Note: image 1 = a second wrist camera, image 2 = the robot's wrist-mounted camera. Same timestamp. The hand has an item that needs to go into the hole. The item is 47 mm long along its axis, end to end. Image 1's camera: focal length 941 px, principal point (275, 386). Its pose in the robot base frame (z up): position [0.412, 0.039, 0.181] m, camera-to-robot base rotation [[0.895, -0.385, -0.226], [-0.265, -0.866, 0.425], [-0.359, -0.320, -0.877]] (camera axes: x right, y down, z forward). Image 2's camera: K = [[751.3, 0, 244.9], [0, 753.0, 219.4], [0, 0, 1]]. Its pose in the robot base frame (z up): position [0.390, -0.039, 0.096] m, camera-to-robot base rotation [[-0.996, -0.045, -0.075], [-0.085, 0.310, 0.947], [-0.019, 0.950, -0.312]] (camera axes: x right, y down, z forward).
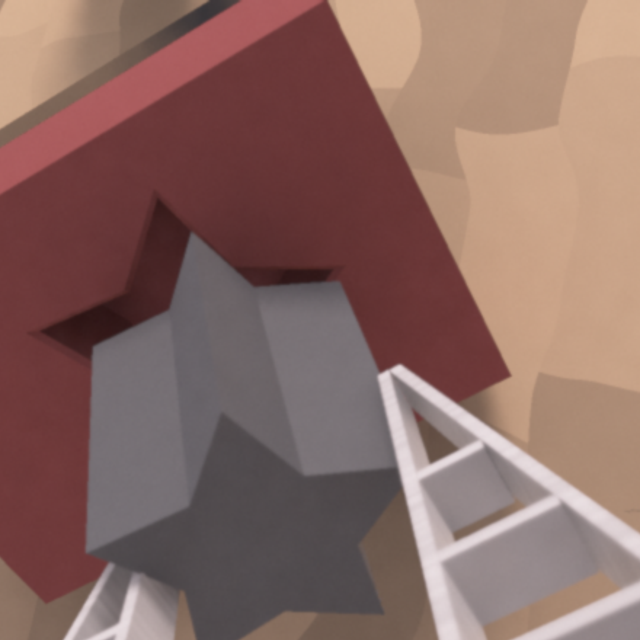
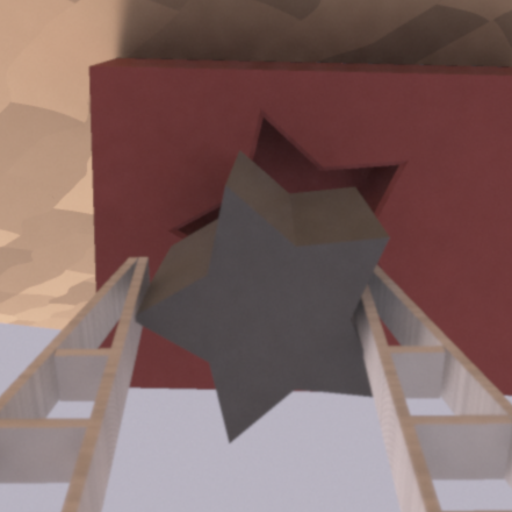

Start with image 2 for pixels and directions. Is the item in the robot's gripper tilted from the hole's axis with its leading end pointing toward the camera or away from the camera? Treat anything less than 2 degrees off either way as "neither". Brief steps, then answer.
If it were straight, the item would be seen about 17° from end-on
It's seen about 13° from end-on
Its tail end leans 17 - 13 = 4° toward the camera, so its leading end points away from the camera
So: Away

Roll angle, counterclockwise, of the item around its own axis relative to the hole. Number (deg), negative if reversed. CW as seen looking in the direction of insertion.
2

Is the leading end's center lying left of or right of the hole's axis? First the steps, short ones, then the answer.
Leading end at (271, 246), hole at (297, 233)
Gap along the axis ≈ 7.6 mm
Pushed straight in, it lands at (270, 235)
Its miss has a component of 26.8 px left
Scale that way ≈ 4.58 px/mm
Offset = 26.8 / 4.58 = 5.9 mm
So: Left

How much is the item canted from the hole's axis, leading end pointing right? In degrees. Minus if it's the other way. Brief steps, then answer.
Leading end at (271, 246)
30 mm back along its center line: (271, 287)
If it were straight, that would be at (277, 297)
The difference has a component of 4.1 px left
At about 5.88 px/mm, that's 4.1 / 5.88 = 0.7 mm
Its tail end leans asin(0.7 / 30) = 1° that way, so its leading end points right
So: 1
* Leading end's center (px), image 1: (226, 348)
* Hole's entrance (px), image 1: (197, 344)
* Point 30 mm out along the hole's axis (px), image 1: (199, 447)
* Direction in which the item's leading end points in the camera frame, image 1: [-0.14, -0.55, 0.82]
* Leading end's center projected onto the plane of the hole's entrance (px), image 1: (224, 325)
